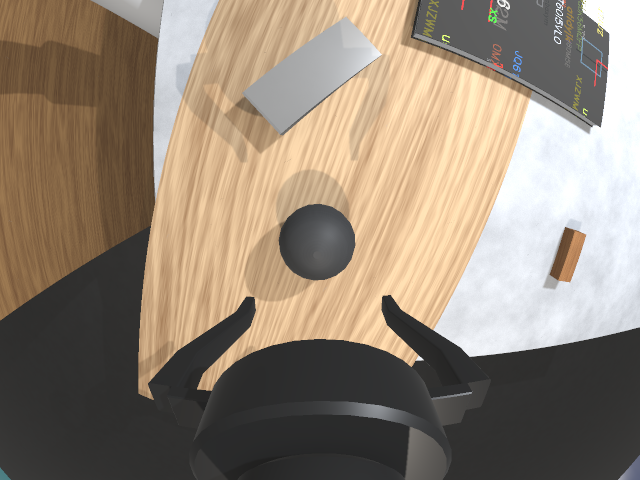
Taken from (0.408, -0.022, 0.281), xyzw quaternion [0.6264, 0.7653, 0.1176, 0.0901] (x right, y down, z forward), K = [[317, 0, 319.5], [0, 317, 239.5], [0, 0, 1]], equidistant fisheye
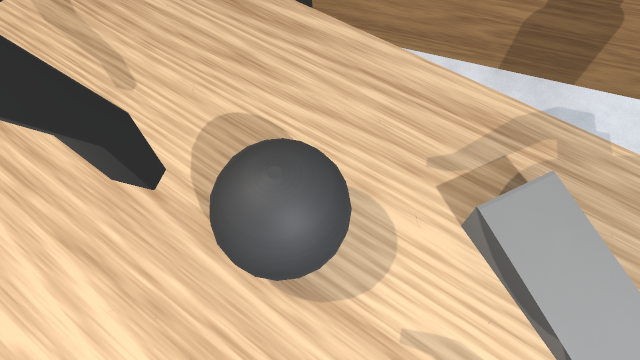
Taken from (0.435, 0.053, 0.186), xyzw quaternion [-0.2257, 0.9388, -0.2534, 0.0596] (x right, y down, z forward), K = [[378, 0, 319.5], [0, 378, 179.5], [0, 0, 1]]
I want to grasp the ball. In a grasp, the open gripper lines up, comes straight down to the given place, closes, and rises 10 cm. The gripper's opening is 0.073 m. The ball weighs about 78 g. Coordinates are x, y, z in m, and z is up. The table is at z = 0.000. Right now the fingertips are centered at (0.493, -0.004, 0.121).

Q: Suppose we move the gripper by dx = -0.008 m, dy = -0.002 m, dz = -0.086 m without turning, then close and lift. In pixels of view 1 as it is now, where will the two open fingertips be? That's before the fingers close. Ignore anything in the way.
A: (272, 244) and (362, 243)

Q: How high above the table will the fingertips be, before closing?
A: 0.036 m

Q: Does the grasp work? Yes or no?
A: Yes

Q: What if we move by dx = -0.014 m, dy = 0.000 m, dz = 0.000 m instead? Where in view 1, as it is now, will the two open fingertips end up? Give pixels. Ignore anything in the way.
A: (258, 282) and (388, 281)

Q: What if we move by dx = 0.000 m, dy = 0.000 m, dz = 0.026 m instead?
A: (246, 328) and (391, 327)

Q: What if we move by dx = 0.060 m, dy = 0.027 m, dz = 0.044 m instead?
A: (280, 437) and (407, 432)

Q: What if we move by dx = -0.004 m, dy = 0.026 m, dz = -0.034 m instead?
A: (302, 282) and (409, 280)

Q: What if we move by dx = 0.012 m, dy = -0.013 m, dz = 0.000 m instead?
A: (232, 317) and (355, 317)

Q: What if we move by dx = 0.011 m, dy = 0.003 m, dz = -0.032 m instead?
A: (265, 296) and (372, 295)

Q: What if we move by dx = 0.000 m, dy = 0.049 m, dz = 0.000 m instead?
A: (338, 319) and (454, 313)
